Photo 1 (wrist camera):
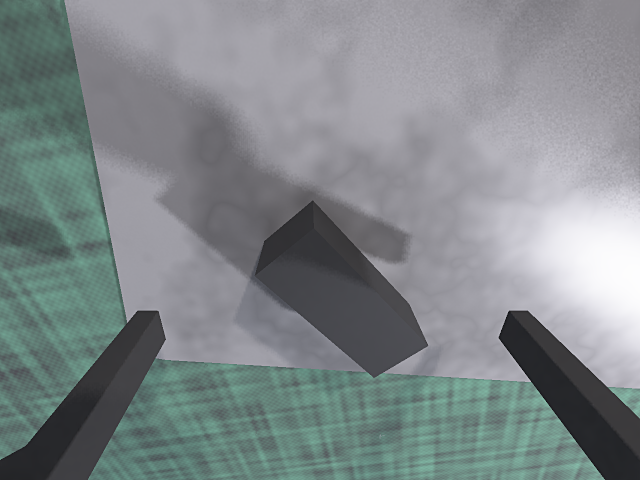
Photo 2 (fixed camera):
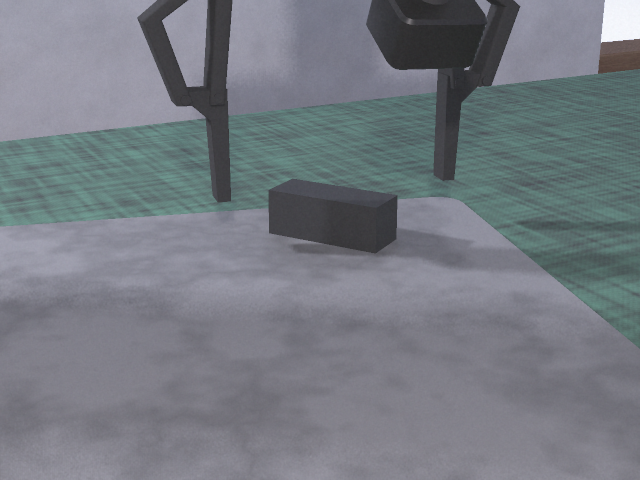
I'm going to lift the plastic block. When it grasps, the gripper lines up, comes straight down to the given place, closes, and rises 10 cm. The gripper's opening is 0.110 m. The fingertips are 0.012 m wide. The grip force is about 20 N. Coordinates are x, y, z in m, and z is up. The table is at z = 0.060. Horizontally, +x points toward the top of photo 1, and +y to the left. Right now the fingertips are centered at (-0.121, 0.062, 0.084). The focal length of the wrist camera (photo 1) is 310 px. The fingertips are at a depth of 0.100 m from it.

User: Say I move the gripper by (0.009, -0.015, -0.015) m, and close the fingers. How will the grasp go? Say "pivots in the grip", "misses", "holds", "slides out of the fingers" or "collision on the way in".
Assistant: holds
